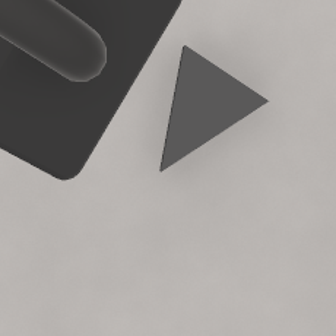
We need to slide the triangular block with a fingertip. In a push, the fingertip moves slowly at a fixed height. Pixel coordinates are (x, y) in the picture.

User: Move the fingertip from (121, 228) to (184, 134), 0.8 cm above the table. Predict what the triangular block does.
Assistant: It slides along with almost no turn.

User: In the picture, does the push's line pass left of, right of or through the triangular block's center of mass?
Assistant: Through it

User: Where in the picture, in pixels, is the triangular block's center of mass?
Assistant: (203, 106)

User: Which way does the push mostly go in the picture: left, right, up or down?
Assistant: up
